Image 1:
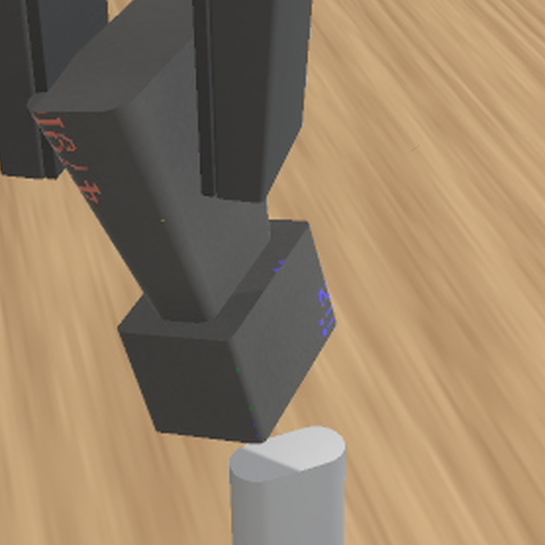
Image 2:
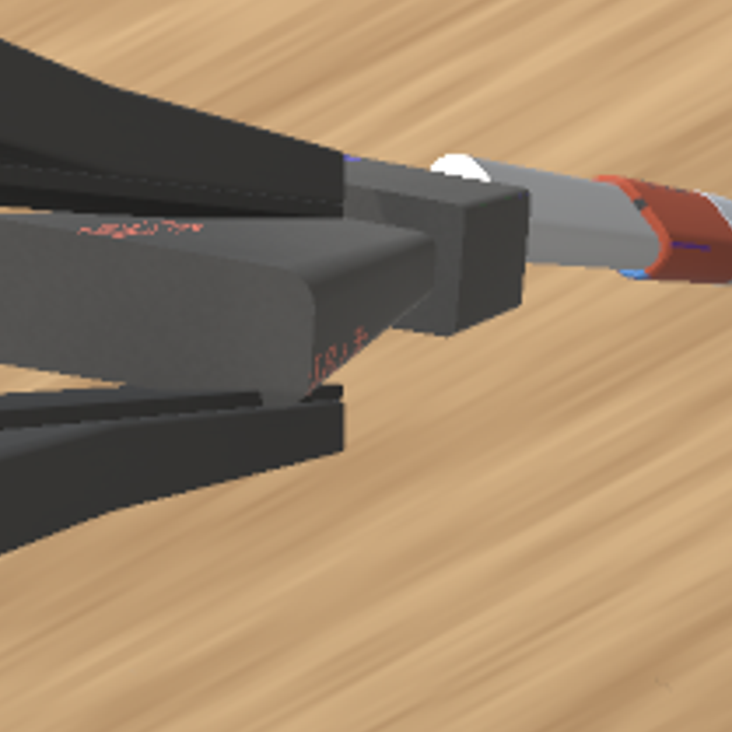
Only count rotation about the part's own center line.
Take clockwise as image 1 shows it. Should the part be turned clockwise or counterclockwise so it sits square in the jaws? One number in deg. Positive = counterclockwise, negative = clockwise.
11
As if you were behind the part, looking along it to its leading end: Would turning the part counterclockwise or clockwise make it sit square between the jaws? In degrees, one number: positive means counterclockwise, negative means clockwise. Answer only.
11
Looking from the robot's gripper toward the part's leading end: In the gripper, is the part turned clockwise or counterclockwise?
Clockwise
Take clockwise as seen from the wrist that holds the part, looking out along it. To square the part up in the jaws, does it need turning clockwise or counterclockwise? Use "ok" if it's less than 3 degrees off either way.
Counterclockwise
